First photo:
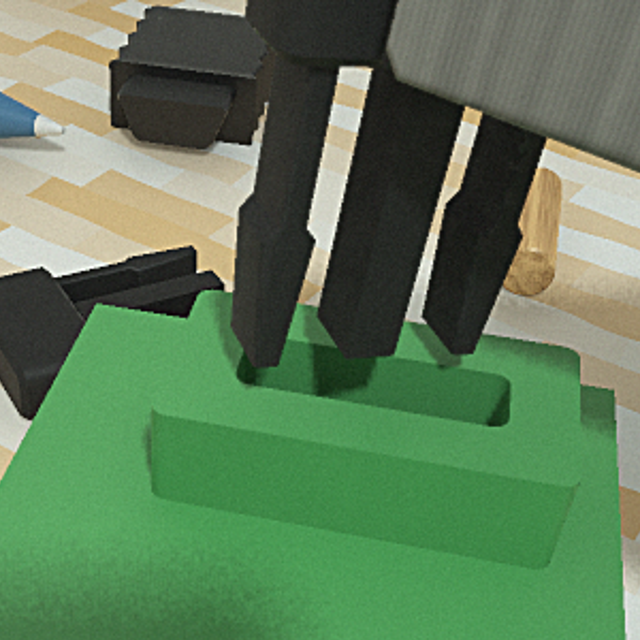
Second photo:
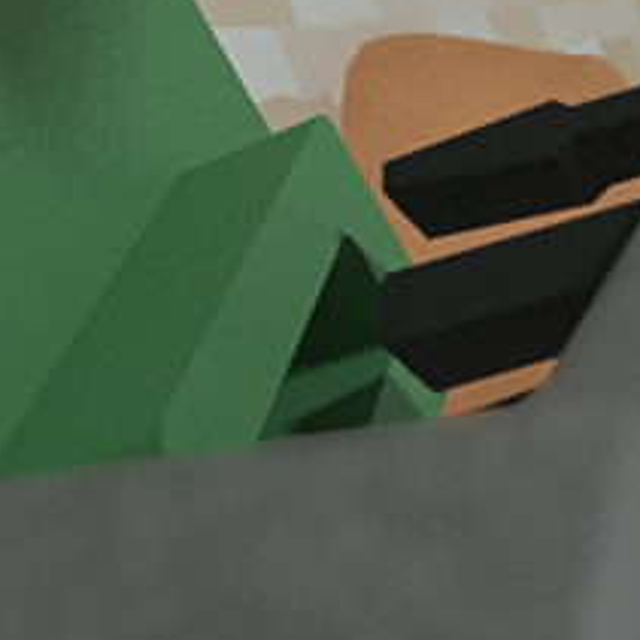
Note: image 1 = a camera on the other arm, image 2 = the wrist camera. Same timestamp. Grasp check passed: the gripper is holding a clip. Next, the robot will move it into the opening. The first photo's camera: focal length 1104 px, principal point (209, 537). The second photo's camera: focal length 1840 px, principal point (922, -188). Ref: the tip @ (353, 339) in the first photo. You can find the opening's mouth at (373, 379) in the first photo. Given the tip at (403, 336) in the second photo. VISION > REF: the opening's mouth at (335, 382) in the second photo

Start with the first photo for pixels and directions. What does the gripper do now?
Swing the clip's tail end 4.5° left and 4.6° toward the camera, pivoting on its tip. Roll it 30.1° clockwise, as seen from its tail end. Move the clip 2.6 mm right. Then guide it straight in.
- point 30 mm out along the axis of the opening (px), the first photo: (427, 81)
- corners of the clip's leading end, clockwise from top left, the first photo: (229, 324), (442, 313), (475, 354), (254, 368)
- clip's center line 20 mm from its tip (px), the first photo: (404, 140)
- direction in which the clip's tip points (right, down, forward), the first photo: [-0.13, 0.74, 0.66]
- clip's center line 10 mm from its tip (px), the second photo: (545, 294)
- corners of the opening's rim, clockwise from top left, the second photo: (347, 226), (403, 323), (320, 572), (249, 457)
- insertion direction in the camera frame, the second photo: [-0.92, 0.39, 0.02]
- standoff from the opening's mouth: 4.2 mm
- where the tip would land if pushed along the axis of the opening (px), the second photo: (344, 360)
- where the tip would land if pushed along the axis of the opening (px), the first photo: (347, 374)
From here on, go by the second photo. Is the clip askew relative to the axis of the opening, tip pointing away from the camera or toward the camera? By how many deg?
away, 1.9°
